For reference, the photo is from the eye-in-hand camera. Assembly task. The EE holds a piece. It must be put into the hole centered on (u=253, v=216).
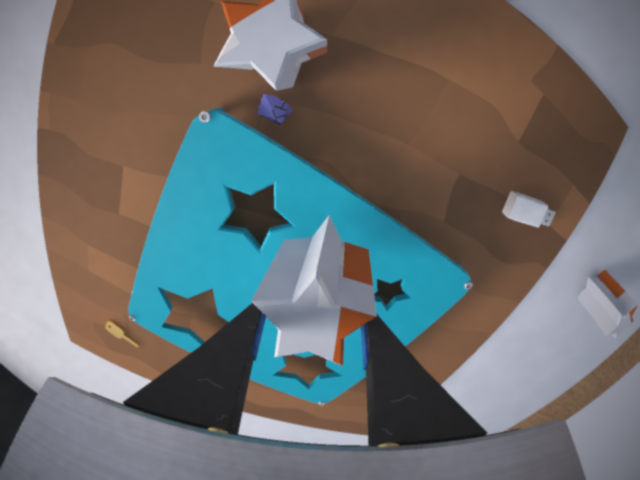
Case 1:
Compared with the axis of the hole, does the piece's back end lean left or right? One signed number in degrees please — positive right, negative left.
-6.3

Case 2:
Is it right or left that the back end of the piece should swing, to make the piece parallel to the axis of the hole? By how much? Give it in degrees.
6.3 degrees right

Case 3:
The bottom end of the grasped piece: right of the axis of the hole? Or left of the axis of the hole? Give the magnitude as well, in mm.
40.6 mm right

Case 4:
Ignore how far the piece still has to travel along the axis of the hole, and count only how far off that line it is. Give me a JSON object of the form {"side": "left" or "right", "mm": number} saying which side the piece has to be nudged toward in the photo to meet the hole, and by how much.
{"side": "left", "mm": 40.6}

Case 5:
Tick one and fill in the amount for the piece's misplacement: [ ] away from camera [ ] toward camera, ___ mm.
Away from camera, 2.6 mm

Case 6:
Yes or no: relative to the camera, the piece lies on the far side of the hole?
Yes

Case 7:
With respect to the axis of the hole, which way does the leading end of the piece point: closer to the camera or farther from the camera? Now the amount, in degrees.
7.0 degrees farther

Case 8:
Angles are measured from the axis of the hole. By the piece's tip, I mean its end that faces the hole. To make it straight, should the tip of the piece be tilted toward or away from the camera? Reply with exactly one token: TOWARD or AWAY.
TOWARD
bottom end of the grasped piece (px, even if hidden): (325, 256)
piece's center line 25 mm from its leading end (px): (320, 281)
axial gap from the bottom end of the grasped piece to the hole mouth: 18.4 mm
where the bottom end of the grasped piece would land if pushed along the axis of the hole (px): (325, 237)
